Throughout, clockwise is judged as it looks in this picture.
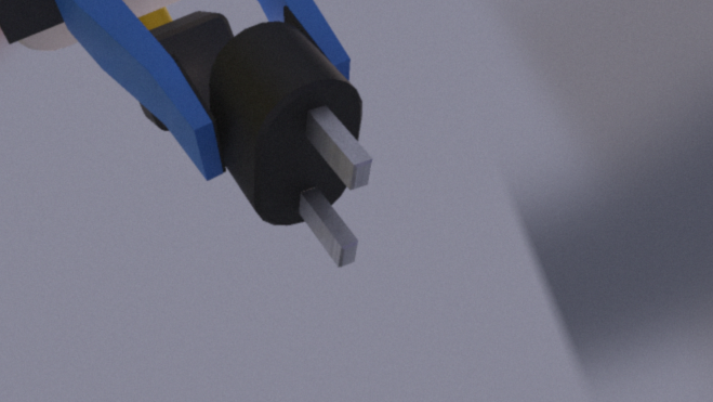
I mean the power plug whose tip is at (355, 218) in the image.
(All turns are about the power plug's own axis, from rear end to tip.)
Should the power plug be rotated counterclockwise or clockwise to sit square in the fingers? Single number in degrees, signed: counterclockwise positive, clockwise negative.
11

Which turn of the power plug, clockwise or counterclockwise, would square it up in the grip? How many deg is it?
11 deg counterclockwise
